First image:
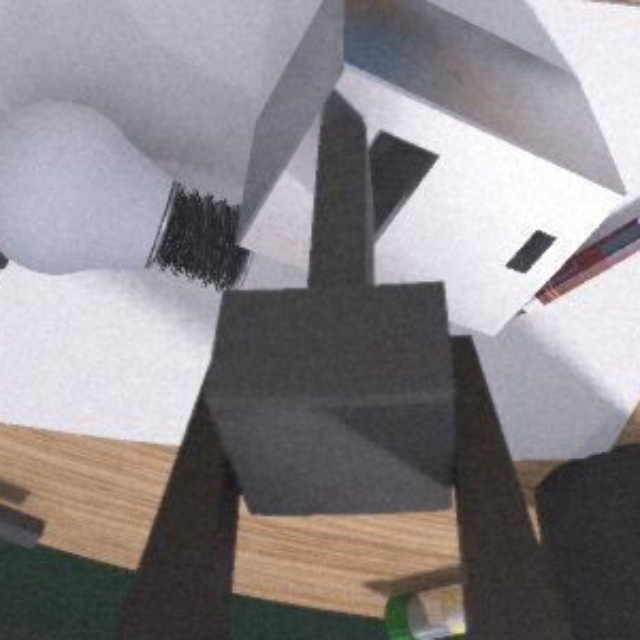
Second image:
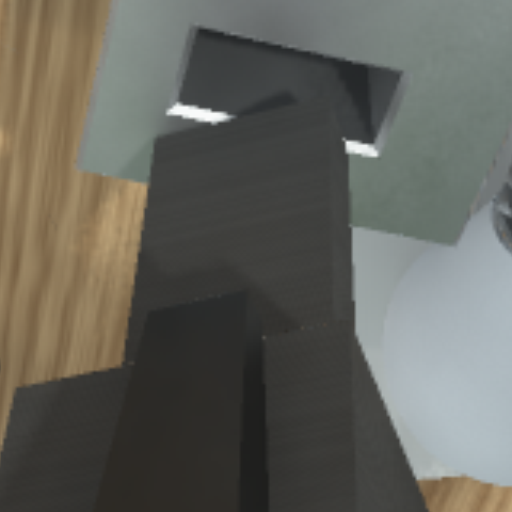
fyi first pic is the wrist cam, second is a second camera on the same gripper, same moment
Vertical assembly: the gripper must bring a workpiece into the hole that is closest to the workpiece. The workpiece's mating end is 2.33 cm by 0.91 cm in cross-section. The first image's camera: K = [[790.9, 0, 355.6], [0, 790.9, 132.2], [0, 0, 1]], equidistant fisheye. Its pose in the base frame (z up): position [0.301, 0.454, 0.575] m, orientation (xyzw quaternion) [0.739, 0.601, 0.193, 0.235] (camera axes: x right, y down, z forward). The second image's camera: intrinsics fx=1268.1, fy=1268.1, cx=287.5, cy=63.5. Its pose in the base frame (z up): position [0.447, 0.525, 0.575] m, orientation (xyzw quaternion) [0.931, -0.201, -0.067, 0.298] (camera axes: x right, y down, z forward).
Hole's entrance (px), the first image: [377, 190]
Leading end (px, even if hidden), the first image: [348, 168]
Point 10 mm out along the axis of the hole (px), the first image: [378, 222]
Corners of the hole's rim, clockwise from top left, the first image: [381, 134], [434, 157], [372, 240], [323, 221]
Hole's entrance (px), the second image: [288, 93]
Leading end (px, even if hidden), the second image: [251, 139]
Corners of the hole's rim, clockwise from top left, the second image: [197, 31], [403, 77], [373, 150], [176, 108]
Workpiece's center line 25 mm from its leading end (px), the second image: [244, 279]
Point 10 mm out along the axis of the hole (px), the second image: [288, 142]
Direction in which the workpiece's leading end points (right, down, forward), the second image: [0.01, -0.59, 0.80]
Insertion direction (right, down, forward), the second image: [0.01, -0.58, 0.81]
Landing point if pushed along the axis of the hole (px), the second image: [251, 137]
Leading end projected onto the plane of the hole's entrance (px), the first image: [348, 167]
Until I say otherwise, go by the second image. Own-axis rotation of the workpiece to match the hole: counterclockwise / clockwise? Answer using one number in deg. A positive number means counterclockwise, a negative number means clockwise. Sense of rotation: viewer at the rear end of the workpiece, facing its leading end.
-32
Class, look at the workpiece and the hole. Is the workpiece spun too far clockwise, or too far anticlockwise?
anticlockwise
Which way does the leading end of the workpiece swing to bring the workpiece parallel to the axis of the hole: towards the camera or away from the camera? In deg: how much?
Away, 1°
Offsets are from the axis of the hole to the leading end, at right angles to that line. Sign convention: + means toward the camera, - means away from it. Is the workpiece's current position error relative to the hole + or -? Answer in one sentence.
The error is -.
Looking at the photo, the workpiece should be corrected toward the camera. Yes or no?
Yes
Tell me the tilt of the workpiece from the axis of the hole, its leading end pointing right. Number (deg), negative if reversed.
0
